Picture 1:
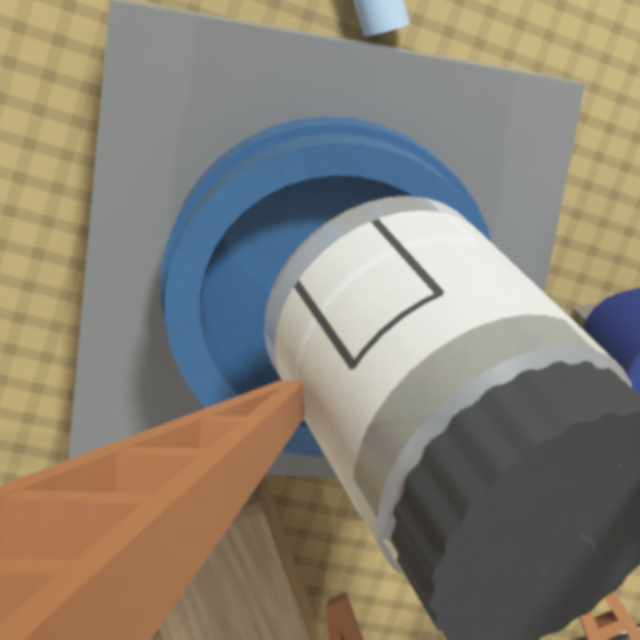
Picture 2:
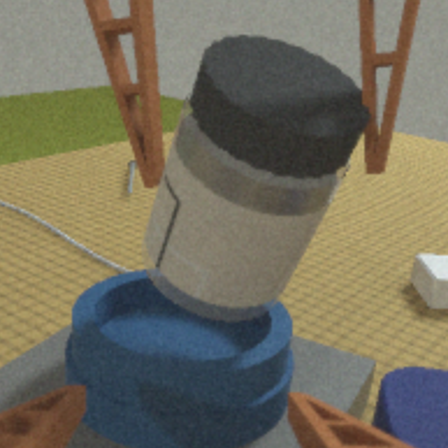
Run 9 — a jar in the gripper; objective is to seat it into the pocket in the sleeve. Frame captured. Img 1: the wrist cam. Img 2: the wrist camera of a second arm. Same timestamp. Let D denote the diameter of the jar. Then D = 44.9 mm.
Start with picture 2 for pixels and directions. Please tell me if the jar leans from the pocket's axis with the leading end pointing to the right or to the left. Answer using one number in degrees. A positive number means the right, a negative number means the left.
-12
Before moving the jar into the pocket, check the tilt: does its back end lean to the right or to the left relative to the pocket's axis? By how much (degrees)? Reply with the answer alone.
right, 12 degrees
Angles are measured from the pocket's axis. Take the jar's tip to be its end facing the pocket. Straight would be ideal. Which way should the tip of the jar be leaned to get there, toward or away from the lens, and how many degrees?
Toward the lens, 20°
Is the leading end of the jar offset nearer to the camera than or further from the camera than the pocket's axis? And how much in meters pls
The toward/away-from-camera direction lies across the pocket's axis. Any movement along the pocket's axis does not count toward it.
further, 0.0040 m
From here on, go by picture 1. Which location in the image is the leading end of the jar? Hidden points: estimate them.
(377, 298)
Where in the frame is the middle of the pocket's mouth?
(340, 306)
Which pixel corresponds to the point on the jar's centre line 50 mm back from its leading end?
(512, 468)
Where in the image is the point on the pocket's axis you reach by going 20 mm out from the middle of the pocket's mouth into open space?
(348, 341)
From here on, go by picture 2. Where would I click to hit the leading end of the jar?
(212, 267)
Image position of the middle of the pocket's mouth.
(183, 313)
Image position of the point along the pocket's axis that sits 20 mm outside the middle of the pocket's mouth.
(187, 253)
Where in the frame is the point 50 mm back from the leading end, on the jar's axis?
(267, 132)
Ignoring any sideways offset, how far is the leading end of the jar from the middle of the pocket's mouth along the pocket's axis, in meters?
0.0143 m
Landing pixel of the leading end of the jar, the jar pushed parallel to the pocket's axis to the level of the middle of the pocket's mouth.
(208, 309)
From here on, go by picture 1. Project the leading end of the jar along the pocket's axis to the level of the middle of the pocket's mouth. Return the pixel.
(369, 276)
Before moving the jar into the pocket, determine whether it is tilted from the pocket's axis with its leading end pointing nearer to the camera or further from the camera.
nearer
